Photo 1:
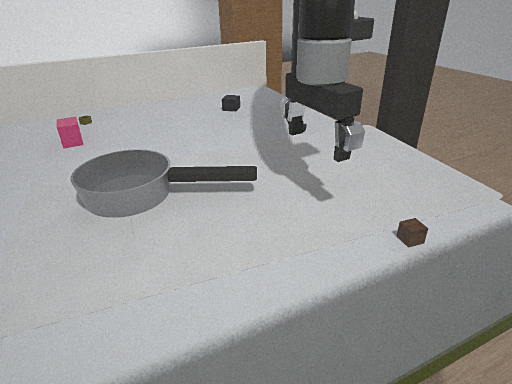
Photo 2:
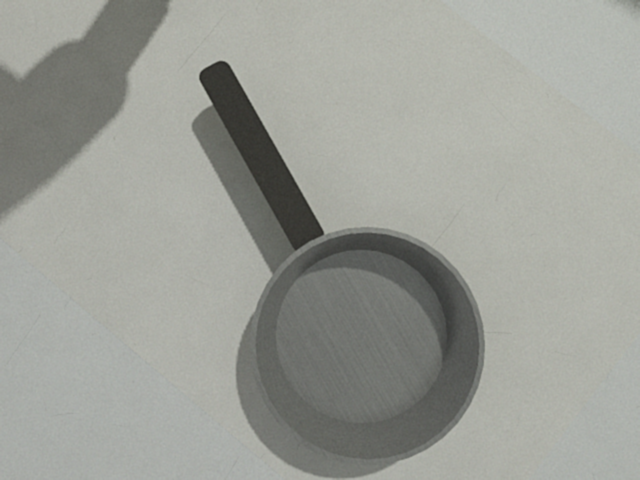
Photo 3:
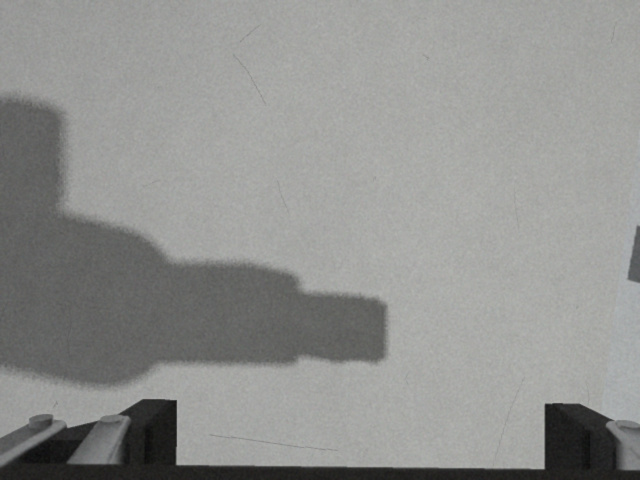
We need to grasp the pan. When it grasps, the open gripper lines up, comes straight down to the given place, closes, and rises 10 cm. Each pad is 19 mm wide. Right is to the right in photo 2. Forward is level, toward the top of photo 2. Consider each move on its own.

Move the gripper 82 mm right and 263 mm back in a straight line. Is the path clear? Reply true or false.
true

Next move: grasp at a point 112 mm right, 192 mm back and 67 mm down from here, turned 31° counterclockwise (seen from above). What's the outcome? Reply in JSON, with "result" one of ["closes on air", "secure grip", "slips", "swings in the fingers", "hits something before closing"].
{"result": "swings in the fingers"}

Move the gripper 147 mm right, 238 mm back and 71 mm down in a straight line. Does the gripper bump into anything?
Yes

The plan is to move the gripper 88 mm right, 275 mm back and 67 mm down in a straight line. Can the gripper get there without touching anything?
No.
